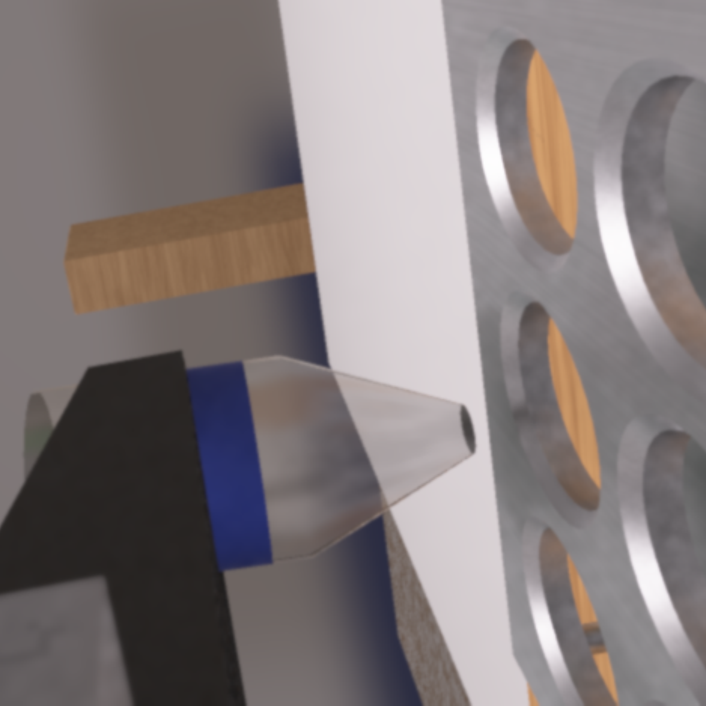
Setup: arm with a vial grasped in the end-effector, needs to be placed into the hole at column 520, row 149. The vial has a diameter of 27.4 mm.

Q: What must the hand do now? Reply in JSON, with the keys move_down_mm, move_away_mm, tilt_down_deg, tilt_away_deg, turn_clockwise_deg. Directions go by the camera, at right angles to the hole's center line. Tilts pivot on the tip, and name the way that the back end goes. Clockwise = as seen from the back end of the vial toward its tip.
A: {"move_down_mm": -35.4, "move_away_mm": -15.9, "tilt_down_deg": 2, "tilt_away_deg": 0, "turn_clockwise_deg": 0}

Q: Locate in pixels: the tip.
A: (467, 429)

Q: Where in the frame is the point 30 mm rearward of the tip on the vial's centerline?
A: (256, 459)

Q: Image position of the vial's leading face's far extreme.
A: (461, 427)

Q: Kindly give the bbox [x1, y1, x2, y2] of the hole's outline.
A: [481, 41, 569, 257]

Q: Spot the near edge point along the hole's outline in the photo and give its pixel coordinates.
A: (560, 125)

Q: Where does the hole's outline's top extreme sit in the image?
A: (495, 47)

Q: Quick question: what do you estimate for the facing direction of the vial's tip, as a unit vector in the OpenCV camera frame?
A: [0.99, -0.14, 0.00]

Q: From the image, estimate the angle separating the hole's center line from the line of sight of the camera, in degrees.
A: 70 degrees

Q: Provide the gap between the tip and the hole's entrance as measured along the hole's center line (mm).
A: 11.1 mm

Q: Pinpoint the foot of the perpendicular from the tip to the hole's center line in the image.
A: (437, 164)

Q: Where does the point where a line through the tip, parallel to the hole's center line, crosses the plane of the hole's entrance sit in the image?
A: (545, 415)
